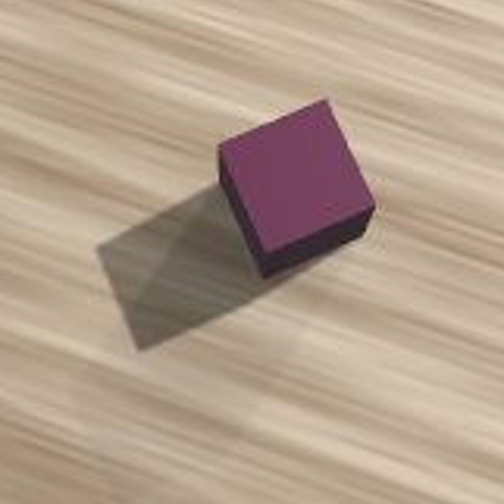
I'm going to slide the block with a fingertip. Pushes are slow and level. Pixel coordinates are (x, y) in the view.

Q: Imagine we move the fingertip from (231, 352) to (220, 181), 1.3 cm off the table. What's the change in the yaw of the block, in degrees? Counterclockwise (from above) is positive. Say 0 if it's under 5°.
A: -10
